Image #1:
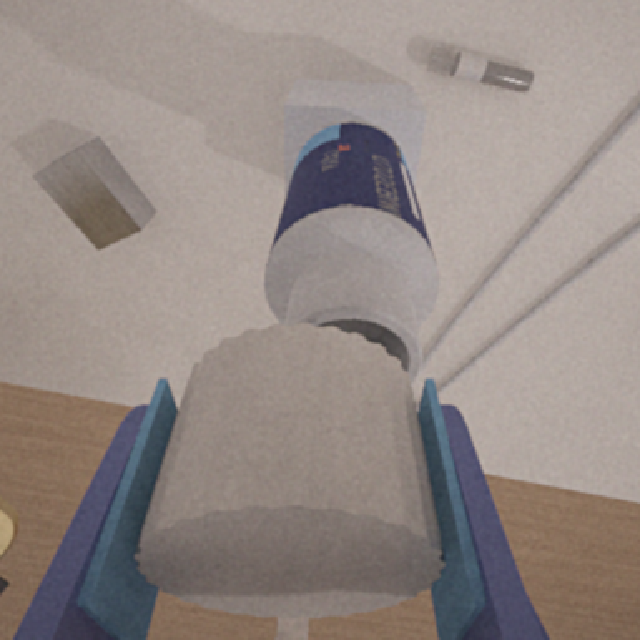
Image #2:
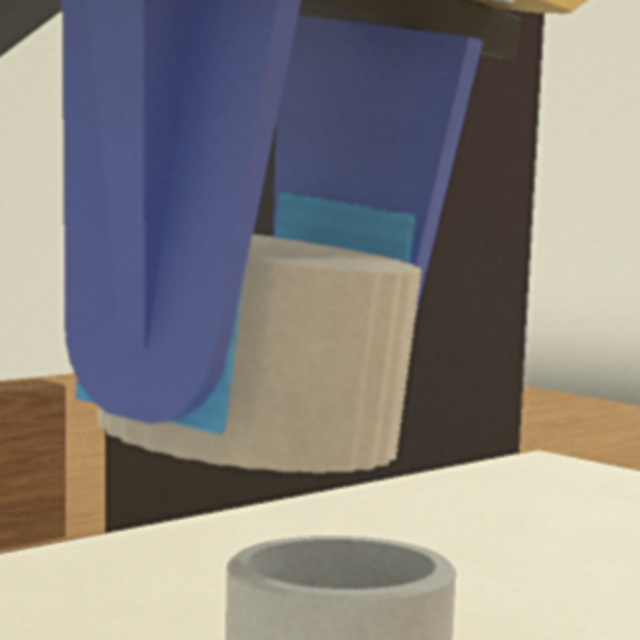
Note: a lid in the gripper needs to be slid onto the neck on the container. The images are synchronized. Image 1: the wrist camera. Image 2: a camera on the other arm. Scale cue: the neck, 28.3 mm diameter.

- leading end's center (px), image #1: (300, 400)
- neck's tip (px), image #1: (350, 363)
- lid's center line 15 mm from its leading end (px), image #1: (294, 503)
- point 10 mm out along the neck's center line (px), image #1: (350, 405)
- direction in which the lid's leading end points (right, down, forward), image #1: [0.00, -0.59, 0.81]
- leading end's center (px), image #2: (249, 436)
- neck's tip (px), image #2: (342, 562)
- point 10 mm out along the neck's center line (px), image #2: (345, 484)
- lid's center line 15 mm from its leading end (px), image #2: (264, 311)
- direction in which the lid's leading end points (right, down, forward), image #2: [-0.15, 0.97, 0.19]
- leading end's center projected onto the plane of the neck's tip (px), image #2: (246, 566)
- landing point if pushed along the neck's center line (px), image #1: (308, 329)

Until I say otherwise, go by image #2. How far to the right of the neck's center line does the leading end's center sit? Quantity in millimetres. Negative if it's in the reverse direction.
-11.6

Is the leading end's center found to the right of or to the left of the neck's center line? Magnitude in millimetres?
left, 11.6 mm

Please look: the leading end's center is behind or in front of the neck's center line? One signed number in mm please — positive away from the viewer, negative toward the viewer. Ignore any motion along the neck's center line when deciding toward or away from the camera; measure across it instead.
-2.4

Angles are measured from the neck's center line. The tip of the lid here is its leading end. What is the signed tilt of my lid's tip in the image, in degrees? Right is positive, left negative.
-5°

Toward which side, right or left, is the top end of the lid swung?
right
